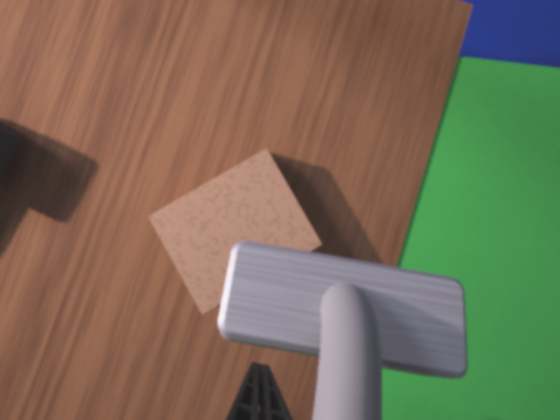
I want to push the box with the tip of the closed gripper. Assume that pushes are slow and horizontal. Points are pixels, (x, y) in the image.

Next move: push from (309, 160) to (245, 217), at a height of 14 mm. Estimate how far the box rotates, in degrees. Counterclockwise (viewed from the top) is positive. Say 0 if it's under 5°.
0
